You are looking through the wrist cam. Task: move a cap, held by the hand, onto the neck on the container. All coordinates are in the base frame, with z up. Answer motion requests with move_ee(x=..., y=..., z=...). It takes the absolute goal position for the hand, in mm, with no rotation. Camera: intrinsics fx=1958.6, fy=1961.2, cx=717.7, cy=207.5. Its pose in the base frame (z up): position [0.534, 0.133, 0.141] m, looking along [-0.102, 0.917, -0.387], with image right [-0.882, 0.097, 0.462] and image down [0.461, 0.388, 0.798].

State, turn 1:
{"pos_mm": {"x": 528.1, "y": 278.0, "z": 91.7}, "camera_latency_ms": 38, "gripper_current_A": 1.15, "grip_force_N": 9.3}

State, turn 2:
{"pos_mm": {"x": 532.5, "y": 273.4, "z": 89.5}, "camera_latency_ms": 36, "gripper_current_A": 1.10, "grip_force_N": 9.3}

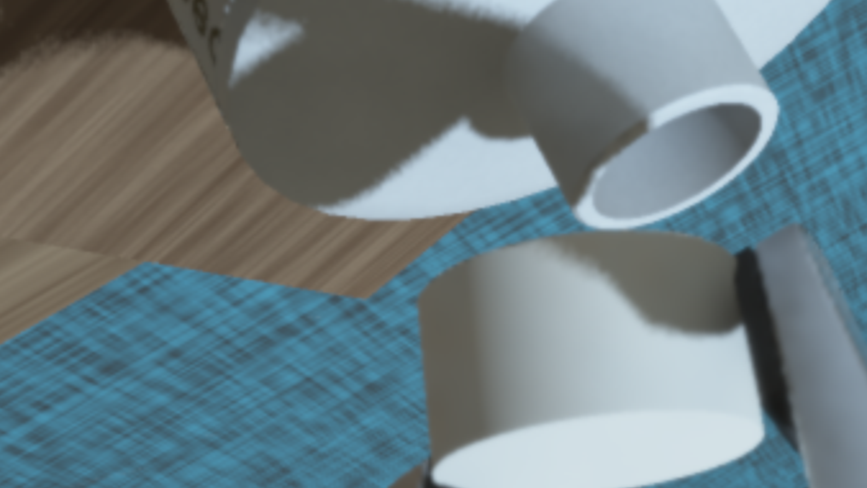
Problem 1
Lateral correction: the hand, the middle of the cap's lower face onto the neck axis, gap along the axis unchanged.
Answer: move_ee(x=519.7, y=289.2, z=89.5)
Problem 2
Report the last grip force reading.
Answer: 9.3 N
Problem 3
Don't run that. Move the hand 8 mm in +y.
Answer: move_ee(x=532.5, y=281.4, z=89.5)
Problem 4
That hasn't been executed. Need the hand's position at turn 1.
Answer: {"x": 528.1, "y": 278.0, "z": 91.7}
